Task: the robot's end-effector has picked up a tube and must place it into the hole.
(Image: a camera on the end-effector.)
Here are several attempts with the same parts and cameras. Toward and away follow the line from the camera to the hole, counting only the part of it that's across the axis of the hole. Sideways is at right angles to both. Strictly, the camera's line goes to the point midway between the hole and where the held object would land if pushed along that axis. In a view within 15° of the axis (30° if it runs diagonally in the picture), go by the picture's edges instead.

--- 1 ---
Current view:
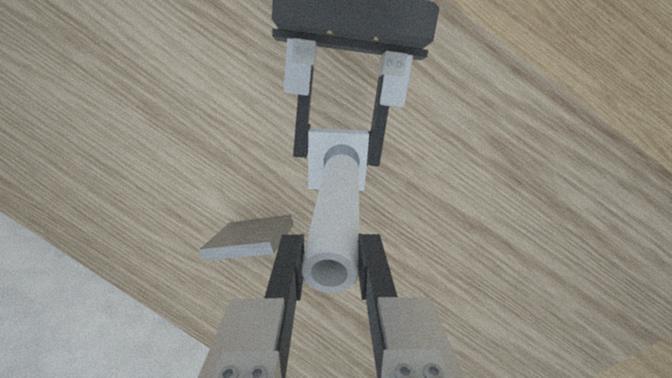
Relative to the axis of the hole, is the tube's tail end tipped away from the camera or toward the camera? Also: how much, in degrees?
away, 6 deg

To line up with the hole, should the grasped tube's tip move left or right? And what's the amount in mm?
right, 0.7 mm

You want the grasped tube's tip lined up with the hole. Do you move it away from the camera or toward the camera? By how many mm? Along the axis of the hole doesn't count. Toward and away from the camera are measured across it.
toward, 4.3 mm

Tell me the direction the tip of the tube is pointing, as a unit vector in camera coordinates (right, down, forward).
[0.07, -0.49, 0.87]

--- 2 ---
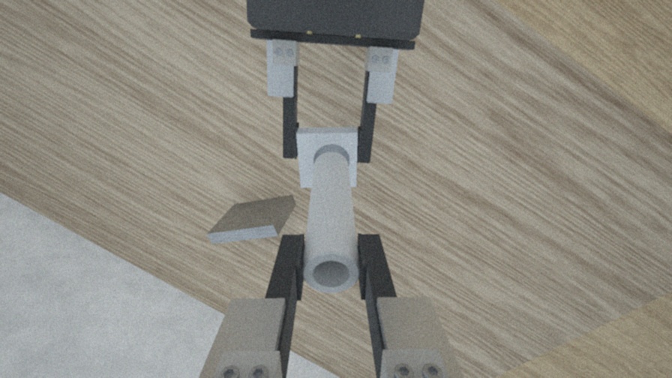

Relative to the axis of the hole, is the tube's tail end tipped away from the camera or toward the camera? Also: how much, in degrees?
0 deg

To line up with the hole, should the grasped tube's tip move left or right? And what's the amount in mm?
right, 0.5 mm

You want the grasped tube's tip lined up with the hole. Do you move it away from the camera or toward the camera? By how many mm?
toward, 0.9 mm

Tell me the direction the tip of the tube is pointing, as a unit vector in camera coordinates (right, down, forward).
[-0.01, -0.51, 0.86]

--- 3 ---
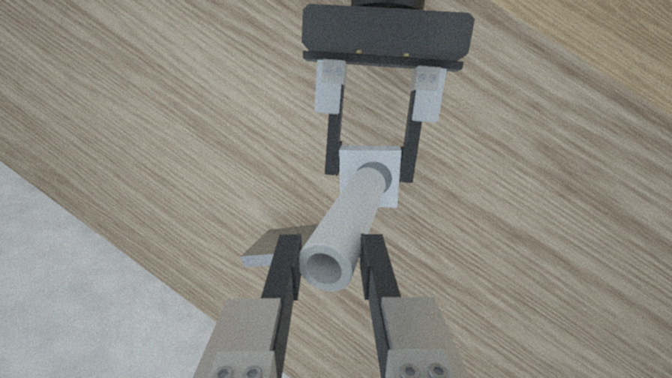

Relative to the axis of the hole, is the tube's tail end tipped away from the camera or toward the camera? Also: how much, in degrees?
toward, 1 deg

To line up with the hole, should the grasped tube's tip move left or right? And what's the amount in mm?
right, 4.3 mm

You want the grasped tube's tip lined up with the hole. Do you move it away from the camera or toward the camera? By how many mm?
toward, 2.5 mm

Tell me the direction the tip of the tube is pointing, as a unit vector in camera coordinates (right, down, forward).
[0.28, -0.37, 0.88]

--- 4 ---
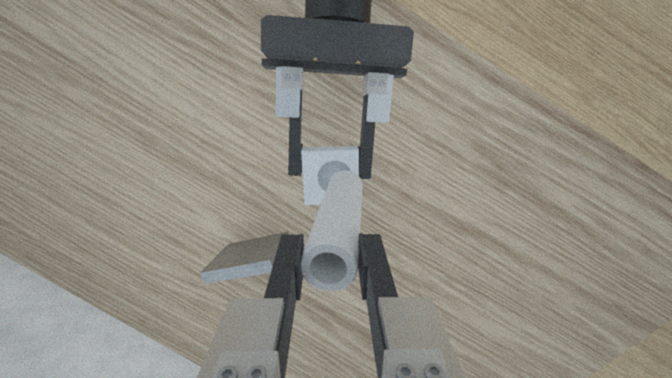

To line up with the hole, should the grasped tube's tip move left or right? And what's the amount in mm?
left, 7.6 mm

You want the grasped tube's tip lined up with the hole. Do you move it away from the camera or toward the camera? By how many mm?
toward, 4.4 mm

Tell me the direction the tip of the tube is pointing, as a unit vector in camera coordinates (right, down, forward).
[0.10, -0.35, 0.93]

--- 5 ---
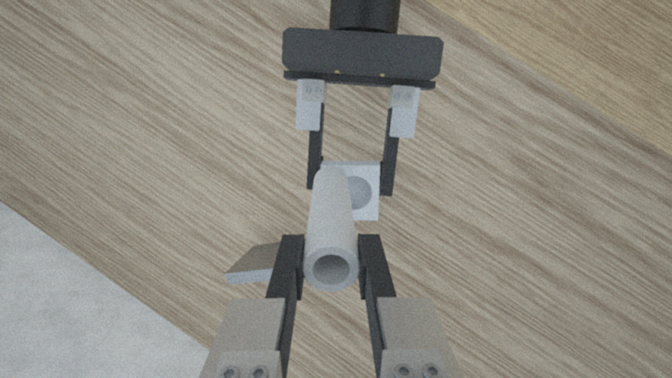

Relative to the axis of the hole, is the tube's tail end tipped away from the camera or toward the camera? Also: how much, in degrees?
away, 2 deg

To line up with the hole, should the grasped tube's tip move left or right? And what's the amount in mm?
right, 20.6 mm

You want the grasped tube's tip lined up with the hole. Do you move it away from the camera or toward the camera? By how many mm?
away, 9.3 mm

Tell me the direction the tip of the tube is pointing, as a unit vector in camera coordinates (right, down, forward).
[-0.02, -0.39, 0.92]

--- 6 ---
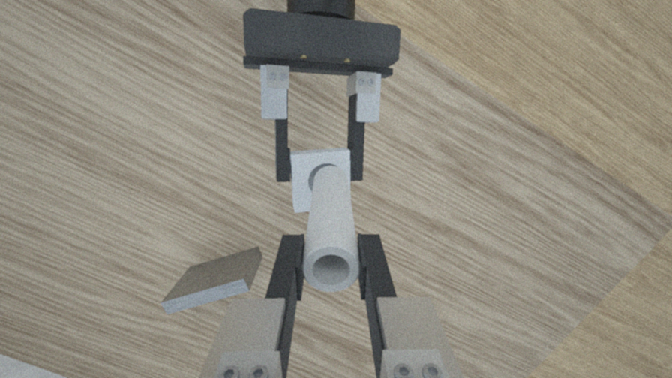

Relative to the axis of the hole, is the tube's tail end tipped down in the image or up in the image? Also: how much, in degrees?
down, 5 deg

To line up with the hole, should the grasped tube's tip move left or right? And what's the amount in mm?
left, 3.3 mm

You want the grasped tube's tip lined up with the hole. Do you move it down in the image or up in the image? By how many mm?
down, 0.2 mm

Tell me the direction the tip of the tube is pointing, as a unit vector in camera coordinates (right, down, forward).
[-0.02, -0.39, 0.92]

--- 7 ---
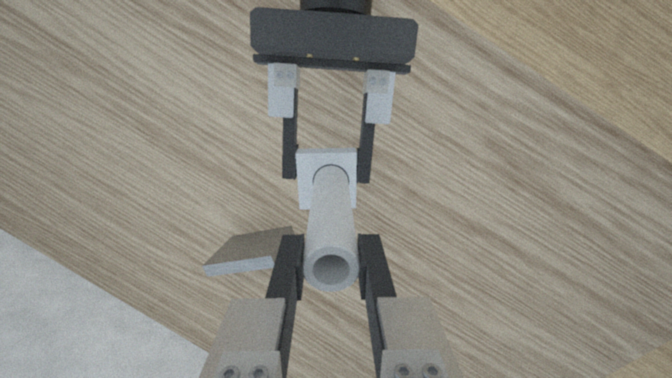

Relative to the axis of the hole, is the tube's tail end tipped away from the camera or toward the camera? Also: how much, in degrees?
0 deg

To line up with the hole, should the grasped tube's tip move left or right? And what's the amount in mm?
0.0 mm

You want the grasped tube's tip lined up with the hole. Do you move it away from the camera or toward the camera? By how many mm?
0.0 mm

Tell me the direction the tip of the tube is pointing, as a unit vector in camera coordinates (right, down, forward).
[-0.02, -0.39, 0.92]

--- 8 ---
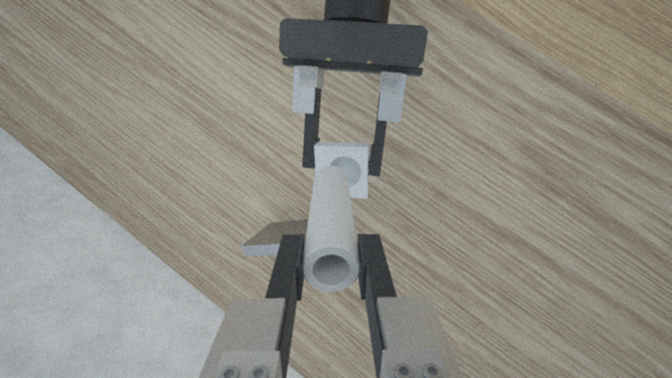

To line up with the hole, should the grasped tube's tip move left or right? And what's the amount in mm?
right, 7.7 mm

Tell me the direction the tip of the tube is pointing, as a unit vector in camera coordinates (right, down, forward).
[-0.02, -0.39, 0.92]
